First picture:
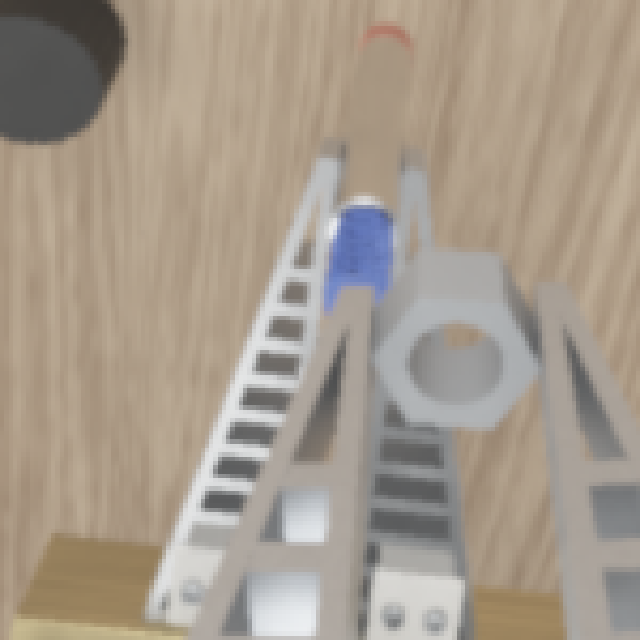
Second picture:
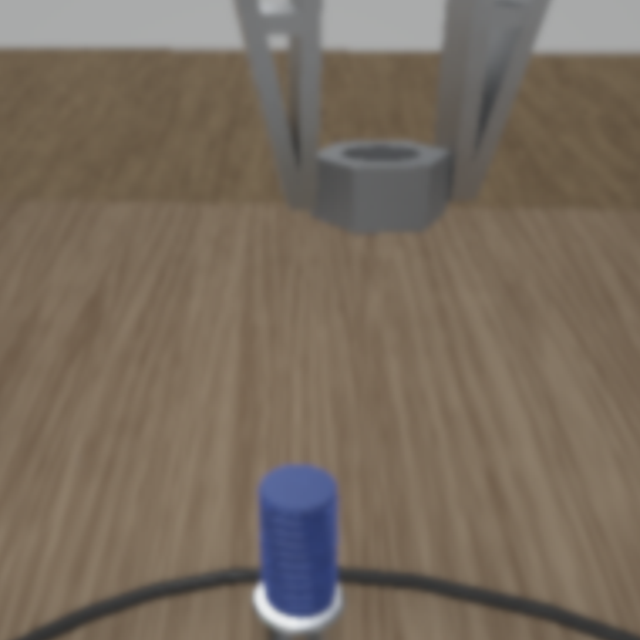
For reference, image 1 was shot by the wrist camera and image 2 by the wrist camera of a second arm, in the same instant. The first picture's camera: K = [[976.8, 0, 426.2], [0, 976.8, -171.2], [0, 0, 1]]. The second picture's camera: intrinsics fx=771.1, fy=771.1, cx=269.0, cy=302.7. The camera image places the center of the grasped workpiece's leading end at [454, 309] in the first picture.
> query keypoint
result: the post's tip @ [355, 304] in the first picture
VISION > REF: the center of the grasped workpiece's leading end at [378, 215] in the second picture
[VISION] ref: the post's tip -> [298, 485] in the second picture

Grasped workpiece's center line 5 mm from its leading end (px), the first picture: [455, 340]
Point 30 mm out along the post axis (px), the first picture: [334, 479]
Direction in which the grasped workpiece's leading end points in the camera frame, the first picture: [0.01, -0.22, 0.98]
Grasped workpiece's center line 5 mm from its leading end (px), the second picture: [379, 179]
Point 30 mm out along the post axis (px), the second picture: [296, 251]
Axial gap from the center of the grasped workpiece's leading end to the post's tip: 27 mm
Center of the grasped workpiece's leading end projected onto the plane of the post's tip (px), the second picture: [372, 392]
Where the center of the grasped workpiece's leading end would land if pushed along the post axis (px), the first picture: [451, 176]

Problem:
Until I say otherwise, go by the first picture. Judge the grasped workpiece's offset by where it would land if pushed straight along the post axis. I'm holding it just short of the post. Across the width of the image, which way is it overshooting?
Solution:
To the right.

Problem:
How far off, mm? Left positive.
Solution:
-13 mm

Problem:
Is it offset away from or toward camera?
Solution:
Toward

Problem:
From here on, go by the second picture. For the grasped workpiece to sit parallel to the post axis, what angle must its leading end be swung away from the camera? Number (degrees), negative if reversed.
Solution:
0
